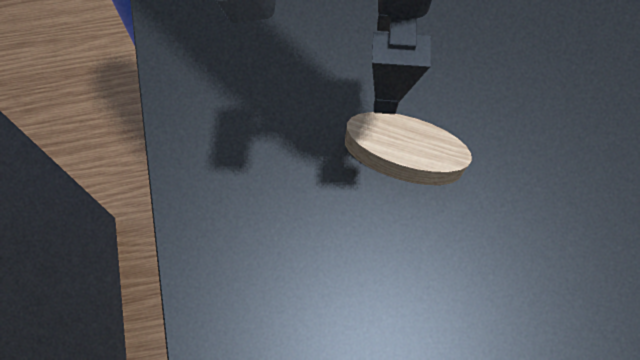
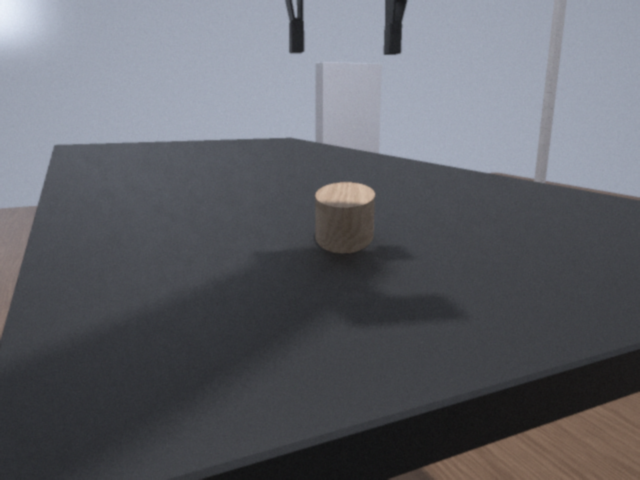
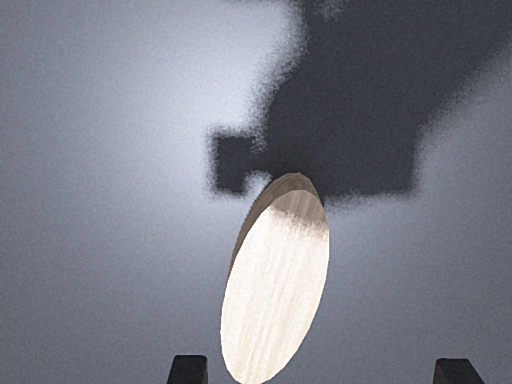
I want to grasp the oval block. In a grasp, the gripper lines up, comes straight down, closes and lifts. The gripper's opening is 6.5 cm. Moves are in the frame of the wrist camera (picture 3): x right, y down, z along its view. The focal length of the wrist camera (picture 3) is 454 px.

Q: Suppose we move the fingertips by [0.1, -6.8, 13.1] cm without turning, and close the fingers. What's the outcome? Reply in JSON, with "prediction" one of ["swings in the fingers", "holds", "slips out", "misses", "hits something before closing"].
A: {"prediction": "slips out"}
